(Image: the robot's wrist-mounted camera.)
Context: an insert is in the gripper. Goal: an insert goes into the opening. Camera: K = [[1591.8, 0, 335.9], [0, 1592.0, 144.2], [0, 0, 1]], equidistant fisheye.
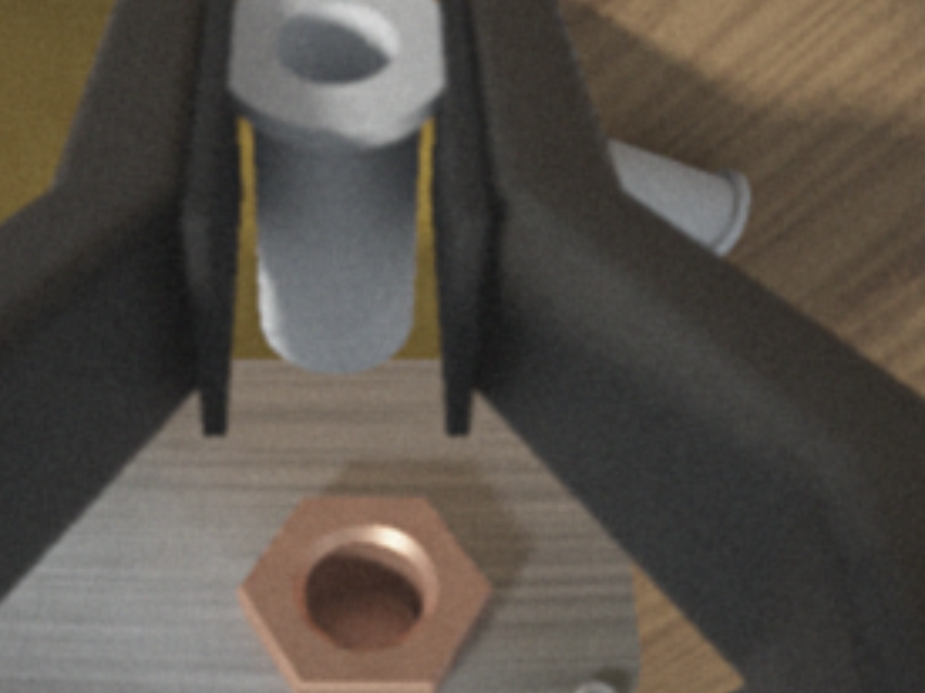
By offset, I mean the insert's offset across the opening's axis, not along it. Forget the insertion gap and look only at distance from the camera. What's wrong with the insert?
Too far from the camera.
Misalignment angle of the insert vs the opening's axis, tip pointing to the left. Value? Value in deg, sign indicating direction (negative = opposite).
-0.1
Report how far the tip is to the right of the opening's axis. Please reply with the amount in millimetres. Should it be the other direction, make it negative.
-3.1
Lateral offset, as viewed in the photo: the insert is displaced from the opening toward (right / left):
Left
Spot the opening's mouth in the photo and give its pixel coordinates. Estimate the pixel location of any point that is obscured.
(365, 587)
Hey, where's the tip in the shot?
(337, 313)
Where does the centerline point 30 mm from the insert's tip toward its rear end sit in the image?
(336, 51)
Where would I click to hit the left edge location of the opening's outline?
(303, 586)
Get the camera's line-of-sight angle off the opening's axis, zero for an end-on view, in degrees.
29.0 deg
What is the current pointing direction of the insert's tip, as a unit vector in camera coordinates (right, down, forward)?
[0.00, 0.71, 0.71]
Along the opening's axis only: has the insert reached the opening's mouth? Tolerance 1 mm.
No
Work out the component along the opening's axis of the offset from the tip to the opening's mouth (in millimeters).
44.0 mm
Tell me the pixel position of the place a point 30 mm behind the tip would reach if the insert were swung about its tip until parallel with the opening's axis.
(337, 50)
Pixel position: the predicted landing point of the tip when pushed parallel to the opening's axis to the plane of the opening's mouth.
(336, 569)
